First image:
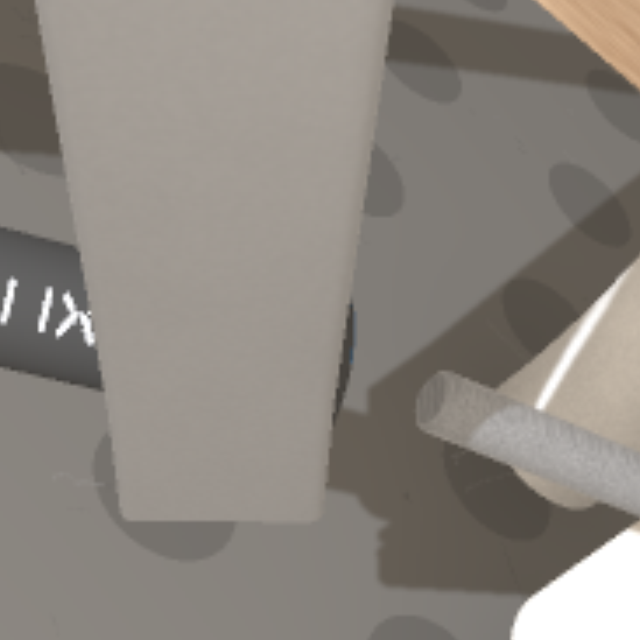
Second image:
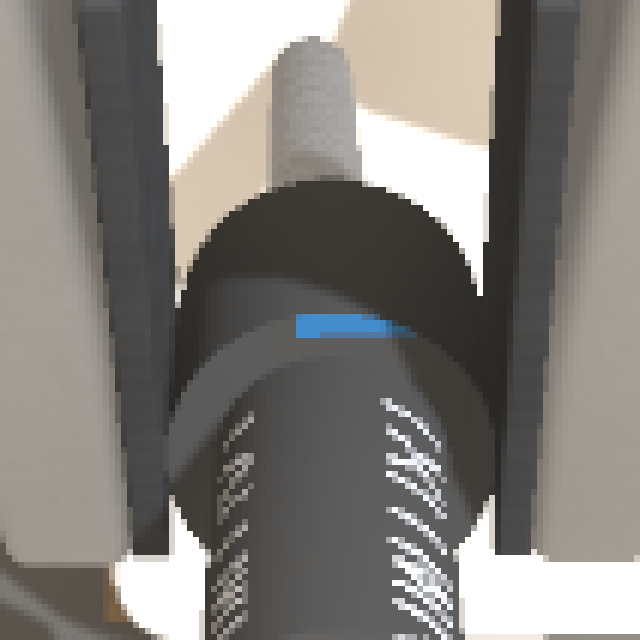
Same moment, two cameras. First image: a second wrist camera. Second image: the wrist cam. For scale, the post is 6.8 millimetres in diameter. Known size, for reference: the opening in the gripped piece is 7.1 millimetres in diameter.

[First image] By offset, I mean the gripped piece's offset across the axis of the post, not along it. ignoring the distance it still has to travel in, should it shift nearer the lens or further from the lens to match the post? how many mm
nearer the lens, 1 mm
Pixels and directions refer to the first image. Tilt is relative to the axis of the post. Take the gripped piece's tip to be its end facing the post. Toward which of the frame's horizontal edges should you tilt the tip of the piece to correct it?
Toward the bottom edge
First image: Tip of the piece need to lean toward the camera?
No
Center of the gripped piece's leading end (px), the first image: (320, 376)
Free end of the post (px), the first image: (430, 399)
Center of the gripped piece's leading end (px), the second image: (330, 315)
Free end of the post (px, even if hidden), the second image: (318, 230)
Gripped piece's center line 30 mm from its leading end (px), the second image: (332, 577)
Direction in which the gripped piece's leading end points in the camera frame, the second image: [-0.03, -0.55, 0.84]
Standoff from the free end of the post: 12 mm
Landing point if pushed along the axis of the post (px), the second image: (327, 265)
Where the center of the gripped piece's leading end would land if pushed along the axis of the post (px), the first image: (417, 415)
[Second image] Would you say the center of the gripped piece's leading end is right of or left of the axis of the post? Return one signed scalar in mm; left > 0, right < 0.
-1
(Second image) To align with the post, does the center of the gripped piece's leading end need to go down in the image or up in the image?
Up
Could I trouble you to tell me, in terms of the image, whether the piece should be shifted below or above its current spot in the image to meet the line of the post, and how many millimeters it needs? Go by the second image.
Above, 2 mm
